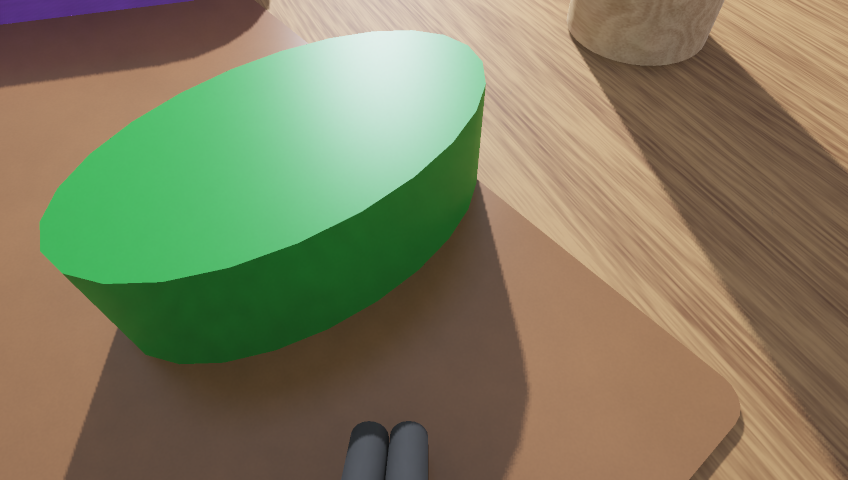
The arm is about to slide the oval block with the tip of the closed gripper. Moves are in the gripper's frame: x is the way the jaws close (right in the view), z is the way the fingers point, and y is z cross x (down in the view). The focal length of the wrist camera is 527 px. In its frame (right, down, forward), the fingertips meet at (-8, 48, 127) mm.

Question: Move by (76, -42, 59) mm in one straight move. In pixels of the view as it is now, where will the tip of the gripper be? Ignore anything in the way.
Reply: (635, 206)

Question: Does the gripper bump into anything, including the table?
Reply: No
